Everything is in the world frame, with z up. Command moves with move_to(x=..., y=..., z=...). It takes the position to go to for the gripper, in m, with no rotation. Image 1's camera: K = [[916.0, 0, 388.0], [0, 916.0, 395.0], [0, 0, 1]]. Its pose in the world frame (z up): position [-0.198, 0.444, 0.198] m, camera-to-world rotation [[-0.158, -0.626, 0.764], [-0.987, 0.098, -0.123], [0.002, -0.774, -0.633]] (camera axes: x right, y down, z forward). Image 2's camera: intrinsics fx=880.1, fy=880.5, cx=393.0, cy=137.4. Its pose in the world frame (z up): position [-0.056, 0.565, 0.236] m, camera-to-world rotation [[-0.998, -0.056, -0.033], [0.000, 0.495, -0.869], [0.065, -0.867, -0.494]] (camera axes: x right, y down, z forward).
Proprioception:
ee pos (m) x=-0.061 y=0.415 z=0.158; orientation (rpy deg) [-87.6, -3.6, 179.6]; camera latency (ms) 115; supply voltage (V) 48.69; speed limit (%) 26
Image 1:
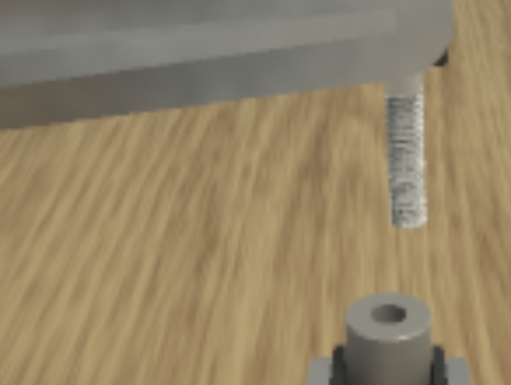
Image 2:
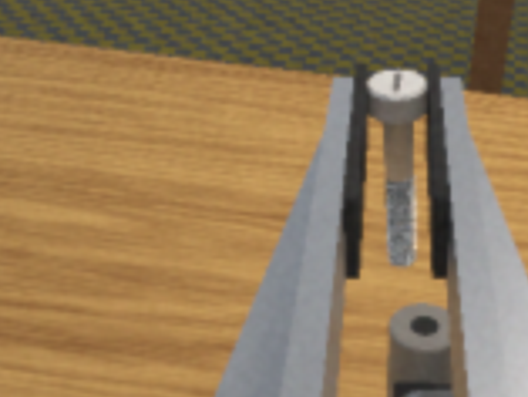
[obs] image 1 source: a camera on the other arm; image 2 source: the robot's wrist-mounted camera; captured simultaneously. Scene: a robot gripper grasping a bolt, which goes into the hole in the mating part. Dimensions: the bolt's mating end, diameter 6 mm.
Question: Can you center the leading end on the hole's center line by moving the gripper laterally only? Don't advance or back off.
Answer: move_to(x=-0.066, y=0.419, z=0.158)

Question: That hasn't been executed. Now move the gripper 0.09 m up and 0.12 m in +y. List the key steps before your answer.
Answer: Now at x=-0.061 y=0.415 z=0.158
Move by x=0.000 y=0.120 z=0.090
x: -0.061 + 0.000 = -0.061
y: 0.415 + 0.120 = 0.535
z: 0.158 + 0.090 = 0.248
=> move_to(x=-0.061, y=0.535, z=0.248)
